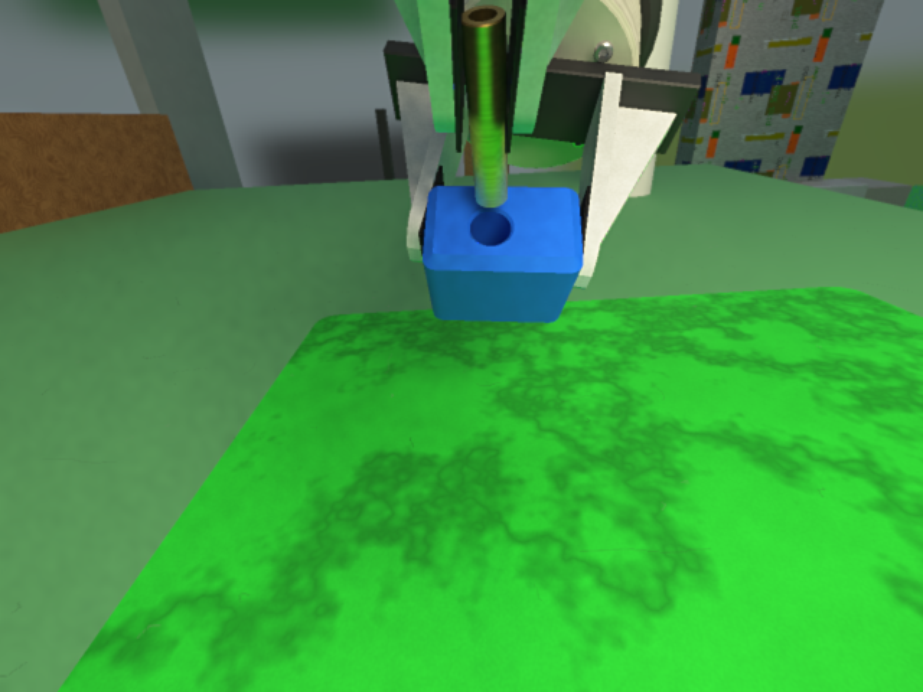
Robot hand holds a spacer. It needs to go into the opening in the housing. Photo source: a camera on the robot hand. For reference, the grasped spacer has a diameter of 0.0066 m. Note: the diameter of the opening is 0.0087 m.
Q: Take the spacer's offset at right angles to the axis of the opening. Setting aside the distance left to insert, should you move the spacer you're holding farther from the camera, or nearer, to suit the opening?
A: Nearer
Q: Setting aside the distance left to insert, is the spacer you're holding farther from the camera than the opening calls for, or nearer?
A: Farther
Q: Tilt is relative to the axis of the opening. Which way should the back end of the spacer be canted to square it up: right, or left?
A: It should be canted right.
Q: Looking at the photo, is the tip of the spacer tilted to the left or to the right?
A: To the right.
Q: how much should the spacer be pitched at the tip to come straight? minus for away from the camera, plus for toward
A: -10°
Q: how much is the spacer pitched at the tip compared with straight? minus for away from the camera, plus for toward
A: +10°
